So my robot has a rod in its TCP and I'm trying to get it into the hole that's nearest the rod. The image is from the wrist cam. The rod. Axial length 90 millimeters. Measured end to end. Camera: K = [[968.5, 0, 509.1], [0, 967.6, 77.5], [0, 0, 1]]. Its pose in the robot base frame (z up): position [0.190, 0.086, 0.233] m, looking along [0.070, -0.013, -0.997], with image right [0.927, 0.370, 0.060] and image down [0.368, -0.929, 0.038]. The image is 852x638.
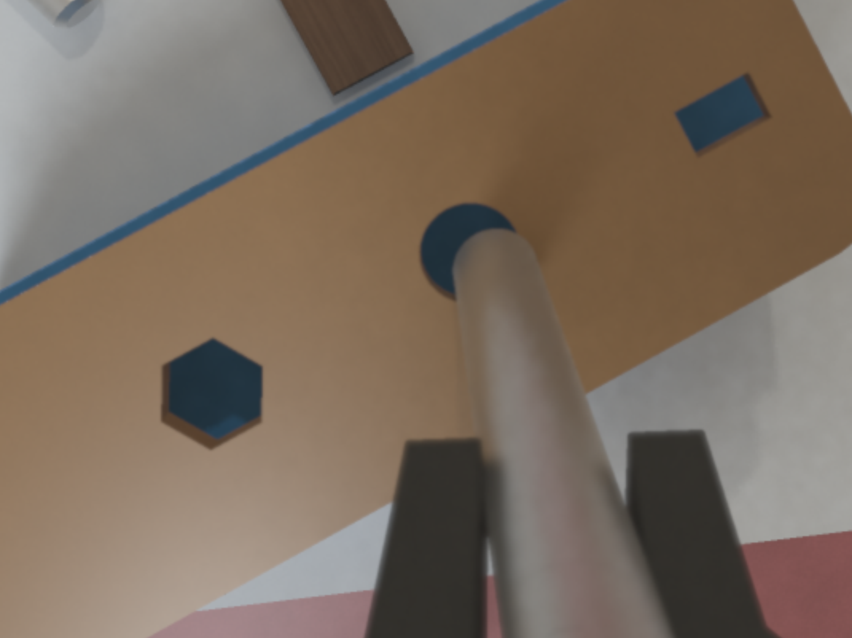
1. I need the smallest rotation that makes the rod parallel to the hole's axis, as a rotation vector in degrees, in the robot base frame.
[-7, -6, 0]
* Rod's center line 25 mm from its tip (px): [512, 338]
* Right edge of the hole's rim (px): [520, 252]
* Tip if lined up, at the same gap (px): [470, 254]
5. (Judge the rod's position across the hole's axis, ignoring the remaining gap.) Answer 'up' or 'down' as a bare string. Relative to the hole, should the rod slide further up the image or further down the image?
up
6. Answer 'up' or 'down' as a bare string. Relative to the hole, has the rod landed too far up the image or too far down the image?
down
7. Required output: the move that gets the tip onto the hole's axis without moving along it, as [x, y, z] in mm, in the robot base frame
[-4.0, 0.1, 0.0]
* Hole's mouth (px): [470, 253]
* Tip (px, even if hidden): [494, 264]
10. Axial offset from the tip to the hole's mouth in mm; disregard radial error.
Hard to tell when looking along the axis: probably 0 to 10 mm. A look from the side would help.
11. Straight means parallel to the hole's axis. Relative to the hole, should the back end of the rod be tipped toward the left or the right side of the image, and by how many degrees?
Toward the left side, 3 degrees
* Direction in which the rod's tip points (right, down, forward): [-0.11, -0.20, 0.97]
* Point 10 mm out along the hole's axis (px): [471, 268]
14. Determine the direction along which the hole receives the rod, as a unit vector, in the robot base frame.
[0.00, 0.00, -1.00]
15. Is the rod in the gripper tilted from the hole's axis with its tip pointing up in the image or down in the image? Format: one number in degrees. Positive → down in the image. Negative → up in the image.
-9
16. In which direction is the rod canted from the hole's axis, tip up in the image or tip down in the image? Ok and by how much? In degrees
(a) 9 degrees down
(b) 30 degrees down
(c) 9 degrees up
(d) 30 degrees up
c
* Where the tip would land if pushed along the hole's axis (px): [494, 262]
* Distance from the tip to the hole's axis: 4 mm
